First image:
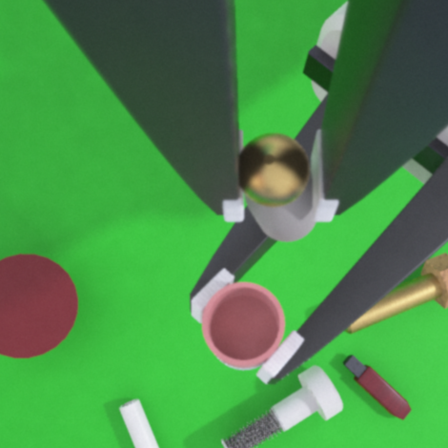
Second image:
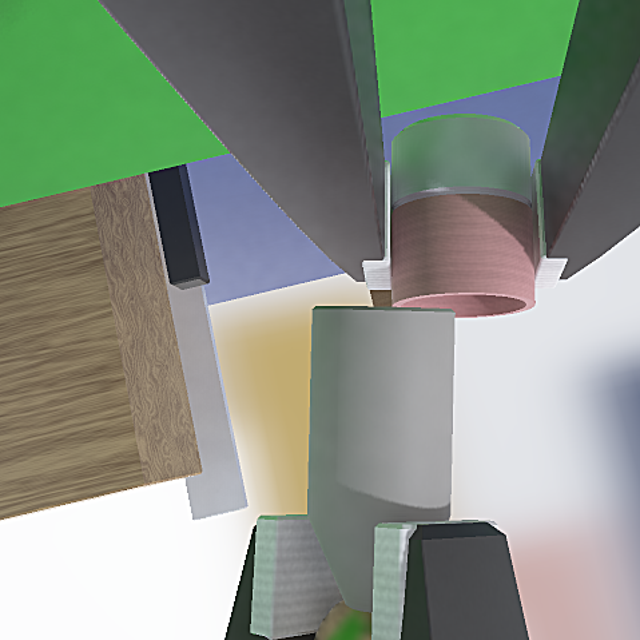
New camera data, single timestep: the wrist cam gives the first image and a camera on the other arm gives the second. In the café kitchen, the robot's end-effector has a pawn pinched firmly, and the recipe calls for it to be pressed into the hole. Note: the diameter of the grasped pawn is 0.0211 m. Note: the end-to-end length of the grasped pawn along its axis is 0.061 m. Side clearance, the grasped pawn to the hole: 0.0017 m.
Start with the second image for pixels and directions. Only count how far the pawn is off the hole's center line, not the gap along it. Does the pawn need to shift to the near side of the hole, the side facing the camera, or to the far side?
far

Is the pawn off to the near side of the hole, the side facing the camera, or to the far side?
near

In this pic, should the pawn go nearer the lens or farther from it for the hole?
Farther

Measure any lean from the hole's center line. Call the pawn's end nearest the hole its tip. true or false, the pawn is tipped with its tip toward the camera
true

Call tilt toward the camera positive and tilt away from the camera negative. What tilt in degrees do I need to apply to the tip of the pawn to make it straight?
-9°

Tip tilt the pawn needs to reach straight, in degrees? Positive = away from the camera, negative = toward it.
+9°

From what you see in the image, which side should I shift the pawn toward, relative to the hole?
The right

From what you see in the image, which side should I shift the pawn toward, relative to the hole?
The right

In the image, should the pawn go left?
No

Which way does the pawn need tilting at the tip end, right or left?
Left

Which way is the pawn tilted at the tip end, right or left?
Right

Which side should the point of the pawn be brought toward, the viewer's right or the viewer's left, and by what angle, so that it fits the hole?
The viewer's left, 2°
